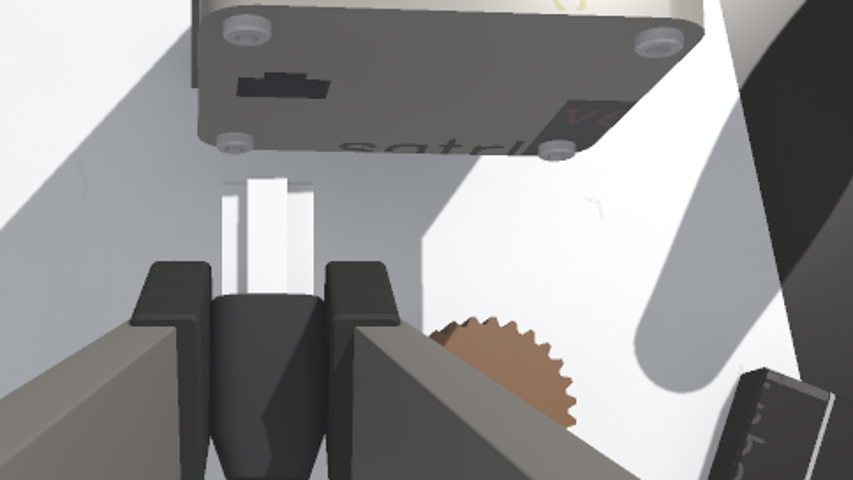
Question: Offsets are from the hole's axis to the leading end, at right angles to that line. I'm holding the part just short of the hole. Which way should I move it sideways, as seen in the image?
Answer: Right.
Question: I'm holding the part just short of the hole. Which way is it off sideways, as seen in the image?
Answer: Left.
